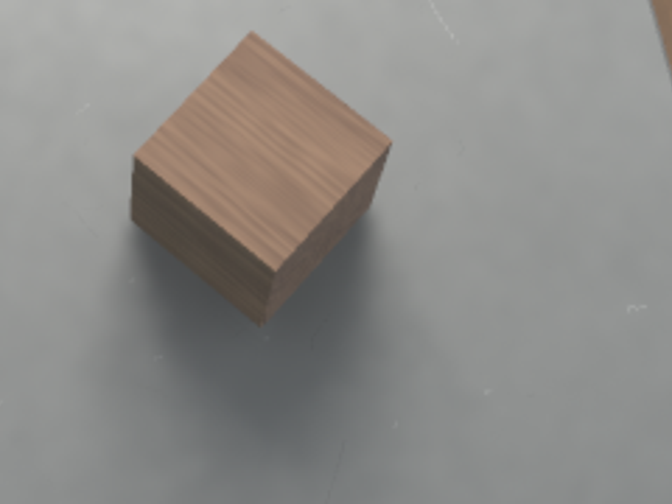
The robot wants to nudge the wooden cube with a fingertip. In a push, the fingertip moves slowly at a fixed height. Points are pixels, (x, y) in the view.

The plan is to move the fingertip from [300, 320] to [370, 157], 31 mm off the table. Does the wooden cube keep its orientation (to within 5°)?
No
